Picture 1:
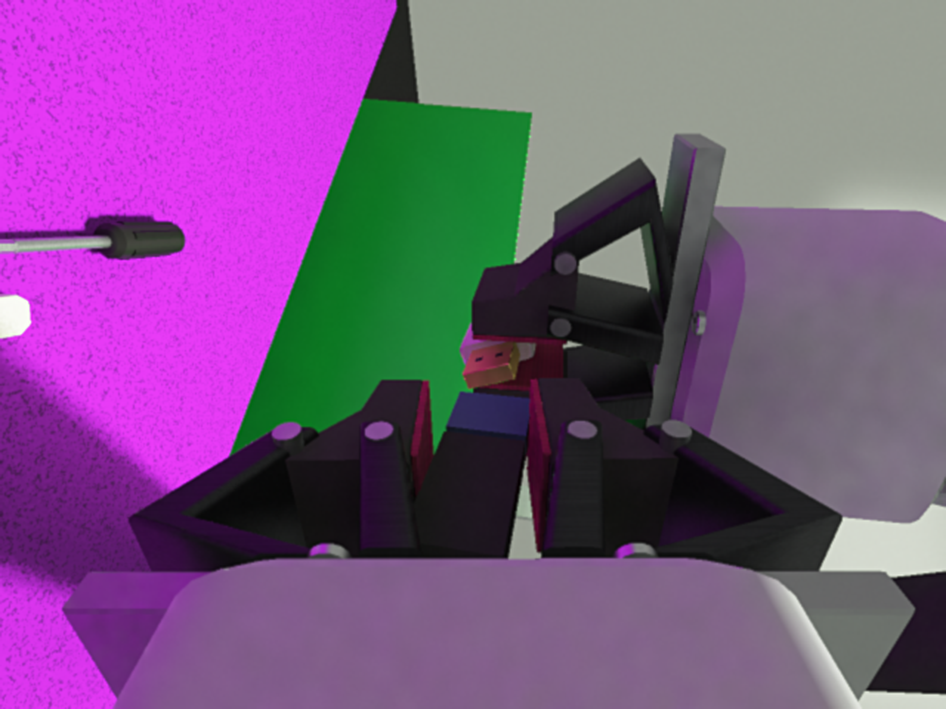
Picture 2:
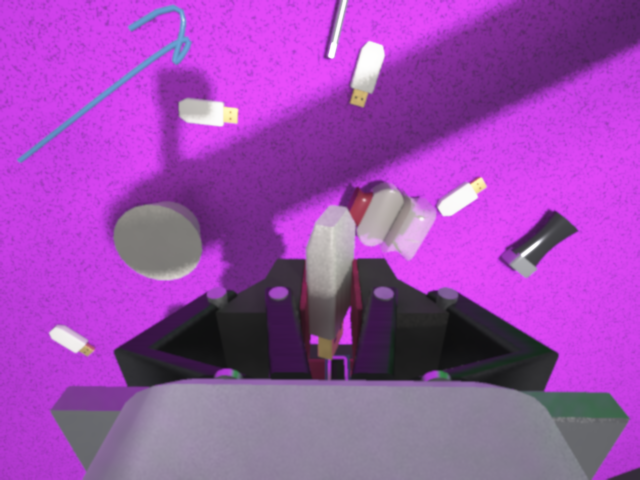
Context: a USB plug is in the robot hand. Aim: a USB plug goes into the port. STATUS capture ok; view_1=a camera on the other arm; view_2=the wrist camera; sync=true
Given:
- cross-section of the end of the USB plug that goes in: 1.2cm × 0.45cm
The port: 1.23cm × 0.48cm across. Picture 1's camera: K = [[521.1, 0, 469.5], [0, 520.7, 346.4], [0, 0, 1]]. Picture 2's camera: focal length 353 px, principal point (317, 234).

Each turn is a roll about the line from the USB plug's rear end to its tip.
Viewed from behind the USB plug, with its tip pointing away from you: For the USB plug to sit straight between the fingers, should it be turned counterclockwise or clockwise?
Counterclockwise

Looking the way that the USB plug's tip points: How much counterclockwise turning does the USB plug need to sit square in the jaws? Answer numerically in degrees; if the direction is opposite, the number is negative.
20.2

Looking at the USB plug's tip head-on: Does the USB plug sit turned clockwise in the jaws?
No

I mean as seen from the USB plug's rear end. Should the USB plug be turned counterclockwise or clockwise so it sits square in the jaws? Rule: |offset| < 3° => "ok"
Counterclockwise
